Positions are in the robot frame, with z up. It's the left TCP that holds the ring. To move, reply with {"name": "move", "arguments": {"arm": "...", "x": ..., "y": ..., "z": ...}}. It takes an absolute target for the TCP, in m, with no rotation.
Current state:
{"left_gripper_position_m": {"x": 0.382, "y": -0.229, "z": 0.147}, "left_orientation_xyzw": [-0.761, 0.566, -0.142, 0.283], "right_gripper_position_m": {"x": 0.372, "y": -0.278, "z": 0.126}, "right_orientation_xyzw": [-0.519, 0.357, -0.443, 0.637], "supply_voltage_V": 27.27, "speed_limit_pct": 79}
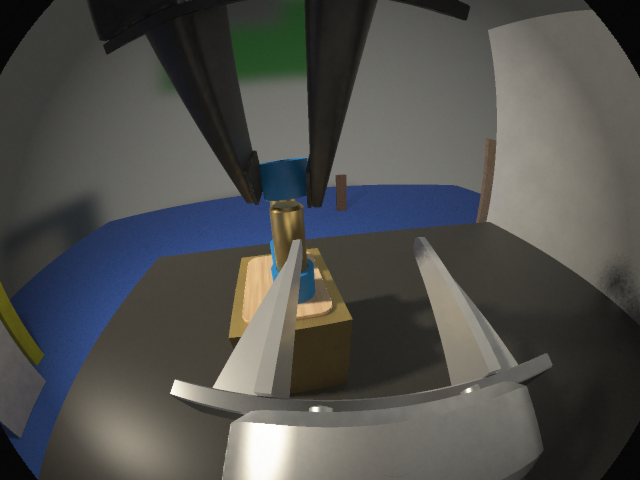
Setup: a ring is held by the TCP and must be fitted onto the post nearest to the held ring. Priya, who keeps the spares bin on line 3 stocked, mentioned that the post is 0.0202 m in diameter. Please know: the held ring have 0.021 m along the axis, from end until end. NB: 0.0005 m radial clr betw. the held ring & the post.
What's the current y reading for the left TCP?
-0.229 m
